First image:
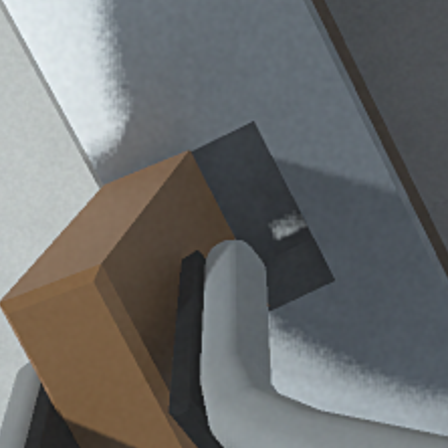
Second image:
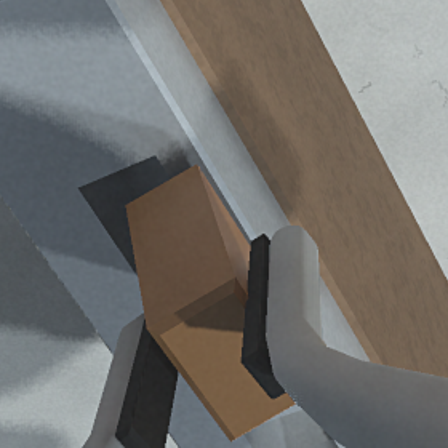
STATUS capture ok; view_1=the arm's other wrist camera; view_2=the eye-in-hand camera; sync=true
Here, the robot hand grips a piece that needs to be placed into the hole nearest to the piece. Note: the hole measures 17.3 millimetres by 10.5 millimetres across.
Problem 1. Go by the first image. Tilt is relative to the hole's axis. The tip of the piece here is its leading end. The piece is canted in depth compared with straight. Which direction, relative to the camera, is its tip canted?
Toward the camera

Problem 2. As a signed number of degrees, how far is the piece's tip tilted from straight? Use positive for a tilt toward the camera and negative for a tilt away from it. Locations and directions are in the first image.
+3°

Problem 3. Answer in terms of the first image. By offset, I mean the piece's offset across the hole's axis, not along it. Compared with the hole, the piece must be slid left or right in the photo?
Right

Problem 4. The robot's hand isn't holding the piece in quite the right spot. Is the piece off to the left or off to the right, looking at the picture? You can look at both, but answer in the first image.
It's off to the left.

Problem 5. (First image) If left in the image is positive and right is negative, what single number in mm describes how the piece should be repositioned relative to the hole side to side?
-5.2 mm

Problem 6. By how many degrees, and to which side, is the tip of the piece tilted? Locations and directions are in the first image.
16° to the right

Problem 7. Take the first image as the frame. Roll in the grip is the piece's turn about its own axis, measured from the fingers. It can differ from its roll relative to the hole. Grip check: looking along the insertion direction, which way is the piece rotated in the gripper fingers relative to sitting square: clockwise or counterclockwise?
Clockwise
